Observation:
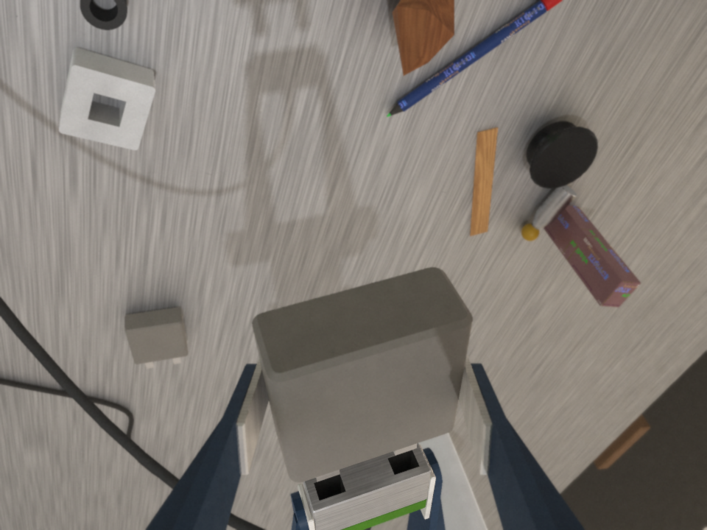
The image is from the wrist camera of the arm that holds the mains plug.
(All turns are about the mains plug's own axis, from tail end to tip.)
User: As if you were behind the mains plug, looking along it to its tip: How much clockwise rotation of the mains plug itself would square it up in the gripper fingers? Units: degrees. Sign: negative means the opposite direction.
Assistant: +20
